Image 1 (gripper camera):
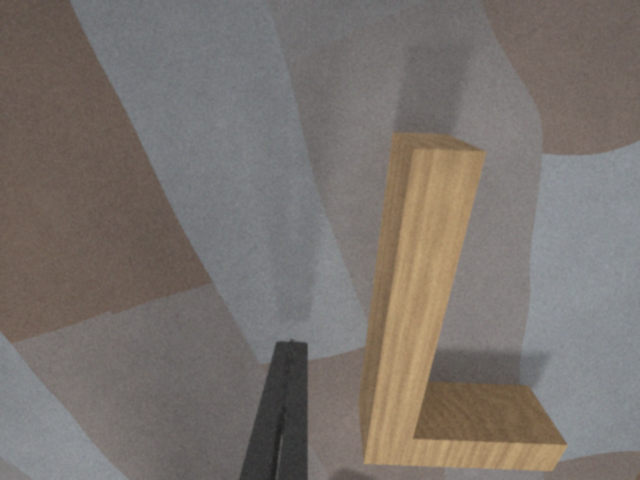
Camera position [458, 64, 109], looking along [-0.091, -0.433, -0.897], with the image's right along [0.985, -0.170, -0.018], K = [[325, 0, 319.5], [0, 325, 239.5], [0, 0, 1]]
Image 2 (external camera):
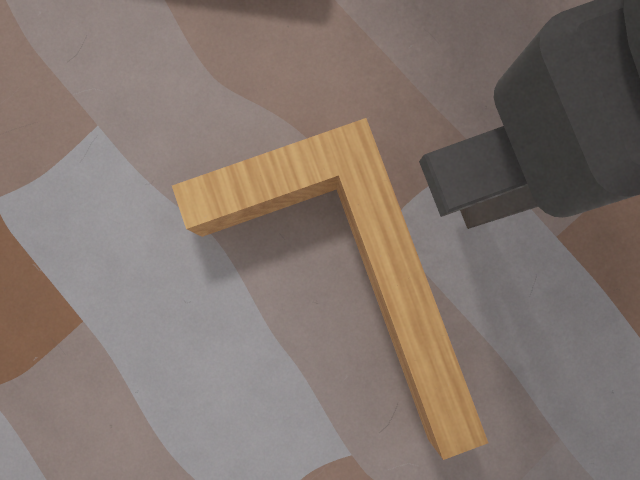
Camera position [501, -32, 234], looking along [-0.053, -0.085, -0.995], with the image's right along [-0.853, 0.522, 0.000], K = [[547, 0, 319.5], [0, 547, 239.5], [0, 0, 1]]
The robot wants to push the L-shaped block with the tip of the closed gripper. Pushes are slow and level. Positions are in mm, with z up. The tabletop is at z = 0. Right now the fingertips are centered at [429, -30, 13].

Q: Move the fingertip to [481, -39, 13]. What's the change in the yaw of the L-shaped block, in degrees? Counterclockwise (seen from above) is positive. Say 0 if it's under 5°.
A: 0

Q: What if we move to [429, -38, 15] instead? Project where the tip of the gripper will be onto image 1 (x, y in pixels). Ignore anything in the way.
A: [296, 371]
